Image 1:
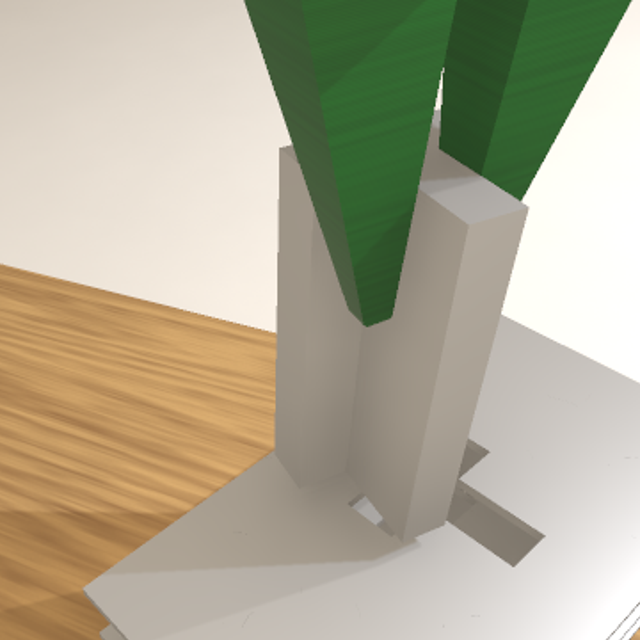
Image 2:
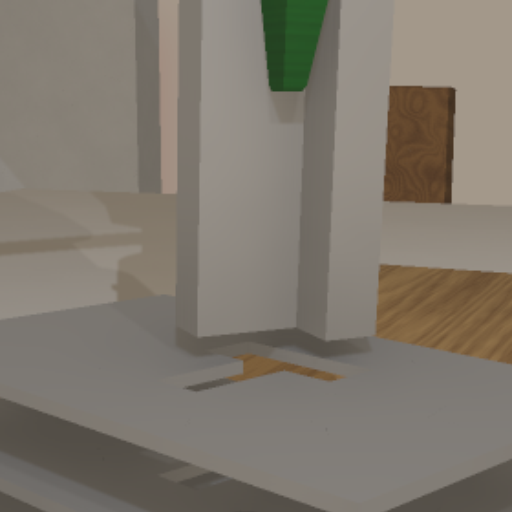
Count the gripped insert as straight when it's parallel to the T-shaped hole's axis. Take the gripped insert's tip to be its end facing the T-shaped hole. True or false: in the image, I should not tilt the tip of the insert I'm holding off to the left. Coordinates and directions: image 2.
True
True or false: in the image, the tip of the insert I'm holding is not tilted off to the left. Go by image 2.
False
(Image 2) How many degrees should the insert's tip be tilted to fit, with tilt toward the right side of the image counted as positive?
2°
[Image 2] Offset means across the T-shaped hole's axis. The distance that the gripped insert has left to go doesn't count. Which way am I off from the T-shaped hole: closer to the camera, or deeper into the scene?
Deeper into the scene.
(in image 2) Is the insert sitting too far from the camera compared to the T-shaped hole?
Yes
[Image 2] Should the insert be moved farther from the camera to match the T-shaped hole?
No
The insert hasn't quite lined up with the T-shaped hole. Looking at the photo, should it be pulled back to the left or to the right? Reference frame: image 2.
It should be pulled back to the left.
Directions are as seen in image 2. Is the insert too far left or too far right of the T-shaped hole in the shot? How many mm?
Right, 3 mm
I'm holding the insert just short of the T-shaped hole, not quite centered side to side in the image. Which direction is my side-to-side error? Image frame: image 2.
Rightward.
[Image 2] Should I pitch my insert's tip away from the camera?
No.
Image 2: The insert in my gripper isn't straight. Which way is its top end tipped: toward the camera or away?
Toward the camera.
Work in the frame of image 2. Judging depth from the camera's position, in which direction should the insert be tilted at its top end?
Away from the camera's position
